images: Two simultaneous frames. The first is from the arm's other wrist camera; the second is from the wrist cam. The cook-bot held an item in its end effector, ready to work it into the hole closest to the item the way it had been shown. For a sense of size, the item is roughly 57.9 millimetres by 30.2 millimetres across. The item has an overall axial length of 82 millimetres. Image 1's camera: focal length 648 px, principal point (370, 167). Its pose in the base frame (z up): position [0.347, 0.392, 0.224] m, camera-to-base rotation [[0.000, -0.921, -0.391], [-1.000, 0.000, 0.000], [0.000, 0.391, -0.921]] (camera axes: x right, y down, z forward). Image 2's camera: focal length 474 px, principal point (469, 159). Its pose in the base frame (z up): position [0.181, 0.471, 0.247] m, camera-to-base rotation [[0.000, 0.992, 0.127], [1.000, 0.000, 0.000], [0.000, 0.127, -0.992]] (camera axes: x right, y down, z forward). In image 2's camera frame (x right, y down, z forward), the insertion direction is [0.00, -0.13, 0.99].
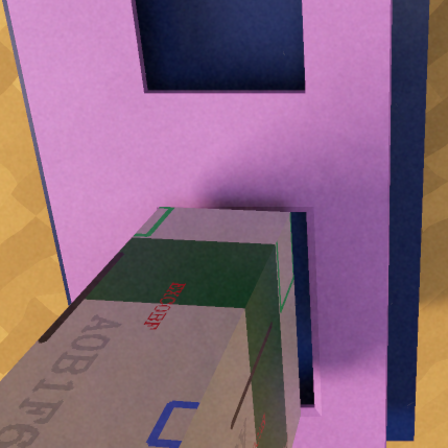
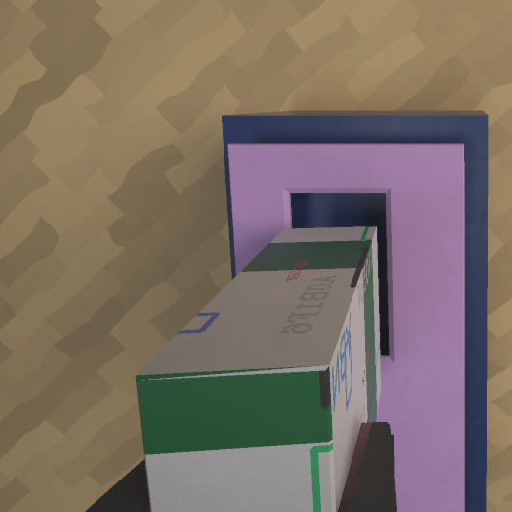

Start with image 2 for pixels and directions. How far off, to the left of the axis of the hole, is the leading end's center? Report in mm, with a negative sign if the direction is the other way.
0

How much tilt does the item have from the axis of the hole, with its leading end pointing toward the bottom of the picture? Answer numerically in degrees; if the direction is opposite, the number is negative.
-0.9

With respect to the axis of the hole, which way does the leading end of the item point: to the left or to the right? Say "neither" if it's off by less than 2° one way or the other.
left

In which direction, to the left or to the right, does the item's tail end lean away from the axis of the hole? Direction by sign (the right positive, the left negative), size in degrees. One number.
5.4

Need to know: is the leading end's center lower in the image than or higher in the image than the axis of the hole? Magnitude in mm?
8 mm lower
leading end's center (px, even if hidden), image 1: (235, 315)
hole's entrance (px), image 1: (245, 319)
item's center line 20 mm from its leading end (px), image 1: (208, 370)
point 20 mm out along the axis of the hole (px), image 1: (230, 372)
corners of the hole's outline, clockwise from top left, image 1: (165, 214), (305, 214), (314, 411), (193, 411)
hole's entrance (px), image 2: (339, 278)
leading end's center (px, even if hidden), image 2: (334, 309)
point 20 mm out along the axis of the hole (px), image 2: (322, 302)
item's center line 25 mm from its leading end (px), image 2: (318, 348)
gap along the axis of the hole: 9 mm
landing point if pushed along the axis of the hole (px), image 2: (341, 298)
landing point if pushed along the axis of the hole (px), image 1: (241, 295)

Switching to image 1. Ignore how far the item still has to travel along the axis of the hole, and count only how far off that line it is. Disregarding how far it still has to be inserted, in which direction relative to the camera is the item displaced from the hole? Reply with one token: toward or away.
toward

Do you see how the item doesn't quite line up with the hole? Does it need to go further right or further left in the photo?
It needs to go further right.

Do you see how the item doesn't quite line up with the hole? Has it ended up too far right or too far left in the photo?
It's ended up too far left.
